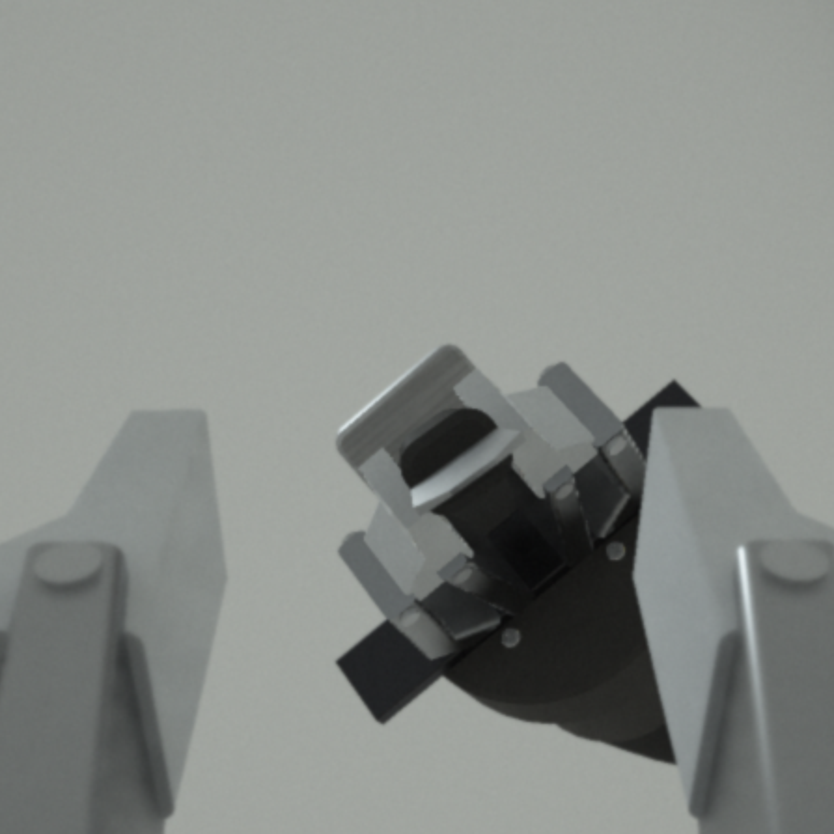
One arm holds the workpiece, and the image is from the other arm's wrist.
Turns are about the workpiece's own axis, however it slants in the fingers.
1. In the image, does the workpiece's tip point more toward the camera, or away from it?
Toward
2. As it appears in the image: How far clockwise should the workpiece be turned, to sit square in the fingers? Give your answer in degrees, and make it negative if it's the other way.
-4.5
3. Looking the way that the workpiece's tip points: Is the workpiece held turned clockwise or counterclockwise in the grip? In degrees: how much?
Counterclockwise, 4.5 deg
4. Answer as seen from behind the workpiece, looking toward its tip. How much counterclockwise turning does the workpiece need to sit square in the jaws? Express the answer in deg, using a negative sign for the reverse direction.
-4.5
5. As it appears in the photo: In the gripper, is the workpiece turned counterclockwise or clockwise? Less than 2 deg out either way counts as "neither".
Clockwise
